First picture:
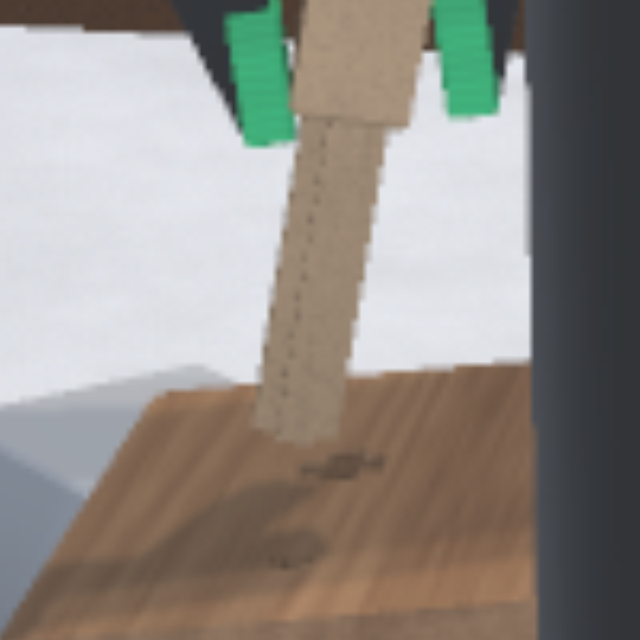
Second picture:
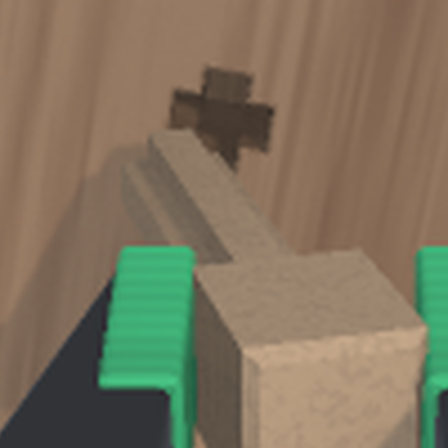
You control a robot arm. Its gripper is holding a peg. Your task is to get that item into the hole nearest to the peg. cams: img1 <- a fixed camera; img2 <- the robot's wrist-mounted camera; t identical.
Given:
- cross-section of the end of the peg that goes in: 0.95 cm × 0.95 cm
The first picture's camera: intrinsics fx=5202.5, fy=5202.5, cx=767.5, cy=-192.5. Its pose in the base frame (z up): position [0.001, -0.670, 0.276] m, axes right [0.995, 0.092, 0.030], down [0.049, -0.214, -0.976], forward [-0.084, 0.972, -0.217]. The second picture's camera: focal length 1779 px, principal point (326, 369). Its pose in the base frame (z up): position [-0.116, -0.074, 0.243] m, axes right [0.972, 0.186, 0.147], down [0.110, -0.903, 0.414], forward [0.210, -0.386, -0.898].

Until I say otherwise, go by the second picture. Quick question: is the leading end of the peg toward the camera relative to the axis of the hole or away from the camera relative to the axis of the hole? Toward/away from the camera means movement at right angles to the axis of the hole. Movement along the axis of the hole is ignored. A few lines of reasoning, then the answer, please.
The second picture: leading end at (170, 177), hole at (219, 122)
The first picture: leading end at (294, 428), hole at (340, 464)
Let g be the gap along the axis, d the offset away from the second picture's camera, and s the offset to the right in the second picture
s ≈ -3.4 mm
In the second picture it looks 6.1 mm out along the axis: 0.27 g + 0.96 d + 0.03 s = 6.1
In the first picture it looks 4.8 mm out along the axis: 0.95 g - 0.3 d - 0.09 s = 4.8
Solving: g = 6.2 mm, d = 4.7 mm
Answer: Away
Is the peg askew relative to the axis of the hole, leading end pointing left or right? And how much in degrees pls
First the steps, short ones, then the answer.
Leading end at (170, 177)
50 mm back along its center line: (320, 402)
If it were straight, that would be at (111, 389)
The difference has a component of 206.6 px right
At about 14.26 px/mm, that's 206.6 / 14.26 = 14.5 mm
Its back end leans asin(14.5 / 50) = 17° that way, so its leading end points left
Answer: 17° left
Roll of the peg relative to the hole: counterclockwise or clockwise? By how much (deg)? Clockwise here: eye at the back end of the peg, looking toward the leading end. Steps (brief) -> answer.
Across its leading end, its midline runs from (121, 182) to (218, 173)
Matched to the hole, that would run from (121, 173) to (217, 182)
So it's rolled about 11° counterclockwise
Answer: 11° counterclockwise
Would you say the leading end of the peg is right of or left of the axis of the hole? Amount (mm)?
3.4 mm left
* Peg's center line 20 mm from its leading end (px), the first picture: (322, 259)
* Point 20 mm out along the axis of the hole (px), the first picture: (316, 295)
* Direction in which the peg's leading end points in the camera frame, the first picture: [-0.18, 0.96, 0.21]
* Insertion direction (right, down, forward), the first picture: [0.12, 0.97, 0.20]
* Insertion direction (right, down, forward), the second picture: [0.00, -0.39, 0.92]
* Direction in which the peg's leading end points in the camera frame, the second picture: [-0.29, -0.41, 0.86]
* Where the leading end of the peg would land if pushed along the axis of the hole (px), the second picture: (175, 159)
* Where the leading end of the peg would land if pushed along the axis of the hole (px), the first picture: (301, 481)
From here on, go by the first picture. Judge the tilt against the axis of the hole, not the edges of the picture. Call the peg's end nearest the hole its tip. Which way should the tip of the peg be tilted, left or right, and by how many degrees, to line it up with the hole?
Right, 17 degrees
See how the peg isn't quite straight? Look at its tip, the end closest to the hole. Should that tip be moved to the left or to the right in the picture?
Right
